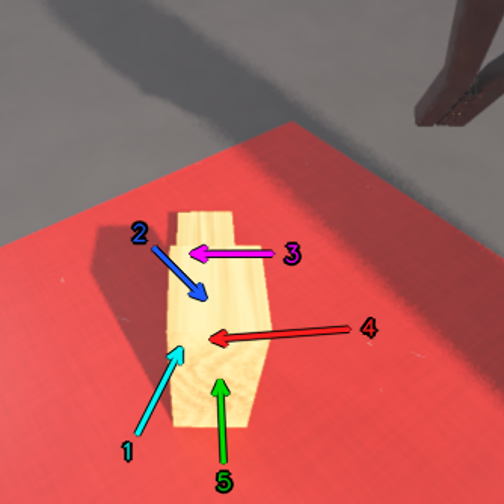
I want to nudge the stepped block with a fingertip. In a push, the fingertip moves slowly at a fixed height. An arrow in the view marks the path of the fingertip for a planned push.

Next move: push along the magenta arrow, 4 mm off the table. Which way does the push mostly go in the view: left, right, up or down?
left

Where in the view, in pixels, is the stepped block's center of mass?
(210, 322)

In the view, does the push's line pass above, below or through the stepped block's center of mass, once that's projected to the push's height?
Above it

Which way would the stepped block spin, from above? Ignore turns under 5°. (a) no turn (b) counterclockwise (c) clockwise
b
